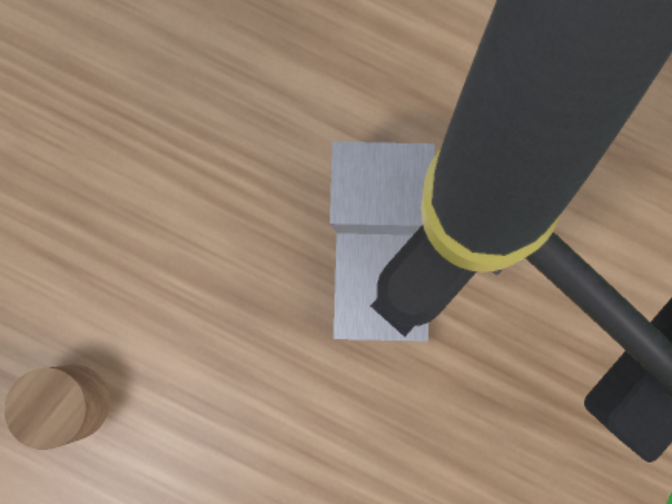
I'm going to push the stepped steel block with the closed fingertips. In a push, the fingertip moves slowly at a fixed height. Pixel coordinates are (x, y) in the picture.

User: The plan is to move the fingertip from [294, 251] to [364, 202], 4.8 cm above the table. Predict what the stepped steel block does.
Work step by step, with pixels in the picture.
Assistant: In the picture, it goes mostly right.
The center of mass is at [383, 213]. Projected to the push's height, it's at [382, 209].
The push's line passes above the center of mass.
Pushing right, above the center of mass, turns it clockwise.
Answer: It slides, and turns clockwise by about 15° (seen from above).
